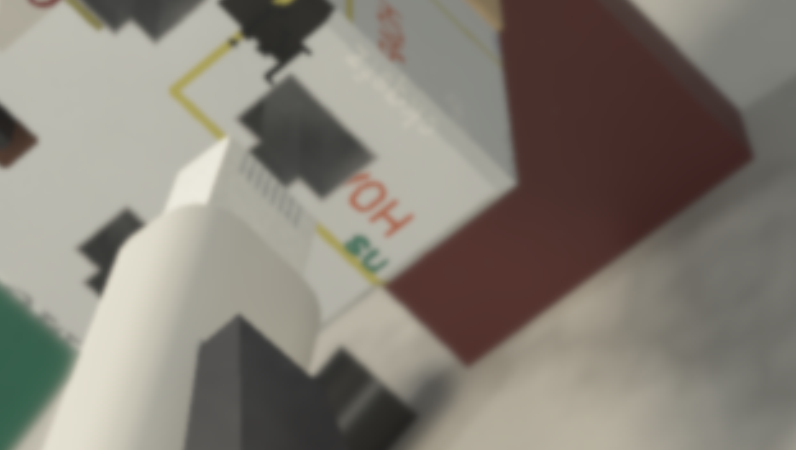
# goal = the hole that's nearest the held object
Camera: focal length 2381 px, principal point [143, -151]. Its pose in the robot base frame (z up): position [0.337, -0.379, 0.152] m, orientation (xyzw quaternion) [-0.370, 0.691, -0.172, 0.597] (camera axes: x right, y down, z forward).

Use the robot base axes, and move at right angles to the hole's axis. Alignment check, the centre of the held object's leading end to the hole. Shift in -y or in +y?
-y

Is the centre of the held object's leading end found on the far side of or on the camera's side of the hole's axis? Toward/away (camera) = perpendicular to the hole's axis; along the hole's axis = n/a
Camera's side

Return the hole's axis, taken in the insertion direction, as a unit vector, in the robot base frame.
[0.99, -0.13, 0.00]

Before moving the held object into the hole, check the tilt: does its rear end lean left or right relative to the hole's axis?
Left

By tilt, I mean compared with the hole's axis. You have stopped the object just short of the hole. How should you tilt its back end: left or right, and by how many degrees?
Right, 8°

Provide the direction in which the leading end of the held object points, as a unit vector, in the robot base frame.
[0.97, -0.24, -0.07]

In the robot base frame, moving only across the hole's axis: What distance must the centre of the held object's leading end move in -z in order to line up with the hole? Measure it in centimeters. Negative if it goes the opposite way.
0.47

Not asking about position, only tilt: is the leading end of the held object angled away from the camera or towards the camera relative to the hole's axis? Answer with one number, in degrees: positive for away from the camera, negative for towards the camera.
-2

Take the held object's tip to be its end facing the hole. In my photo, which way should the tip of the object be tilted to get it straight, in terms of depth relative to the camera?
Away from the camera

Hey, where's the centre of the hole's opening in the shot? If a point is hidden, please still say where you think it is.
[306, 138]

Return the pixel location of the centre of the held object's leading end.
[249, 195]

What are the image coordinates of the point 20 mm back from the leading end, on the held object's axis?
[208, 323]

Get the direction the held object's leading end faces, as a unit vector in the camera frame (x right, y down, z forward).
[0.21, -0.41, 0.89]

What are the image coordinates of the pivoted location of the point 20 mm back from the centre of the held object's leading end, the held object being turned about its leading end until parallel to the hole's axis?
[240, 319]

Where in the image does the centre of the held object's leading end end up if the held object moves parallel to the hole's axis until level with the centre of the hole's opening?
[254, 121]
